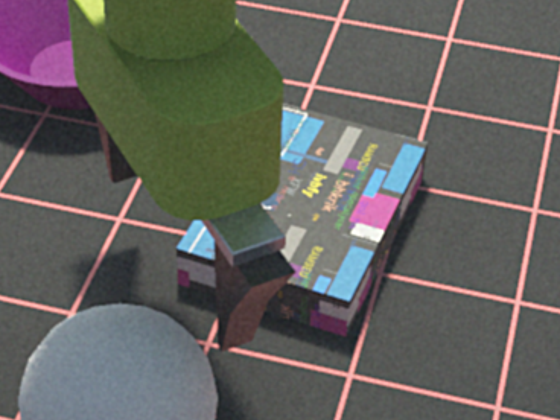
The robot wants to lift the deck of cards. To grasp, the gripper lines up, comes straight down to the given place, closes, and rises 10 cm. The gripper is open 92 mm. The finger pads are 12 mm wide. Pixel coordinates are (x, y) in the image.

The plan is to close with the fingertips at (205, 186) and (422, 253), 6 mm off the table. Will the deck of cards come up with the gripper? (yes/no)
yes
